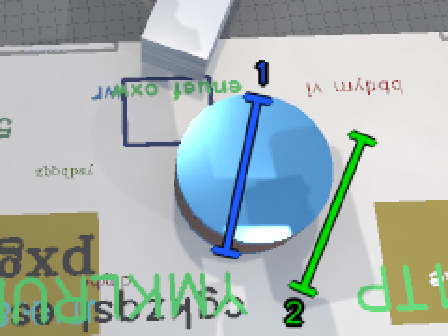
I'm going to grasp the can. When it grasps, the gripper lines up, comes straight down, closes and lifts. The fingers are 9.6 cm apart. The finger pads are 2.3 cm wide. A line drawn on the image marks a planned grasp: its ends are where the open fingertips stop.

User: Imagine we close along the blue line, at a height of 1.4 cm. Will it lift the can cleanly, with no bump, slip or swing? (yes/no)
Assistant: yes
